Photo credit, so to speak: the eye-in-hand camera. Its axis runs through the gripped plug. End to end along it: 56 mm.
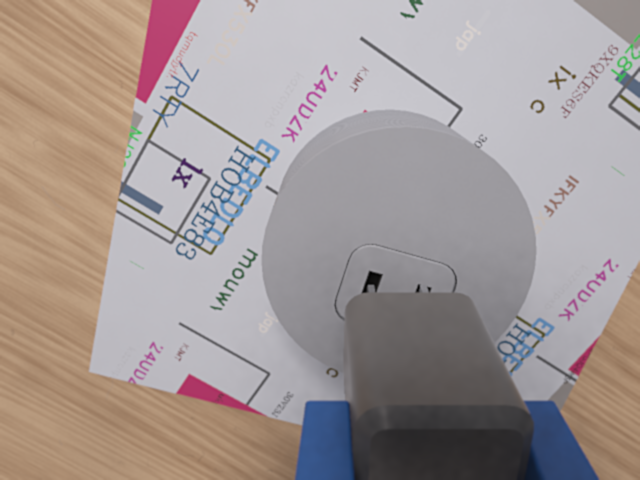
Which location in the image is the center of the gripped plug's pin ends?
x=396, y=295
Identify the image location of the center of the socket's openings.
x=395, y=293
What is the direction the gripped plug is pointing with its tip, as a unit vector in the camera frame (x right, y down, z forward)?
[0.00, -0.40, 0.91]
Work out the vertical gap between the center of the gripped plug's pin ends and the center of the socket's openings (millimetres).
2
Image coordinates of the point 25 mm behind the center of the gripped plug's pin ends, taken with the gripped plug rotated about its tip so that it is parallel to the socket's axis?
x=409, y=348
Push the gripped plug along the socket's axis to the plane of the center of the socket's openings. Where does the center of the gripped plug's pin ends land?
x=395, y=292
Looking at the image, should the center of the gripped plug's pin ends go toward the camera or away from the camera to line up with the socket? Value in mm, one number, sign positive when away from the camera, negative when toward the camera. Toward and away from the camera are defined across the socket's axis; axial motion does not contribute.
0
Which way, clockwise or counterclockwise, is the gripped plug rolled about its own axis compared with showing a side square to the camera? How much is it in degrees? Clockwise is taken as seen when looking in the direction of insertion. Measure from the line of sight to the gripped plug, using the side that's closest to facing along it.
15.6° clockwise
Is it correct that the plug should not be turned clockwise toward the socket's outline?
No
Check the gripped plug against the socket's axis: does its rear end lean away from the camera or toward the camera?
away
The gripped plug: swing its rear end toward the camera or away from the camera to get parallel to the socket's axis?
toward
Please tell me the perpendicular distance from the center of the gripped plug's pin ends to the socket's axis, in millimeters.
0
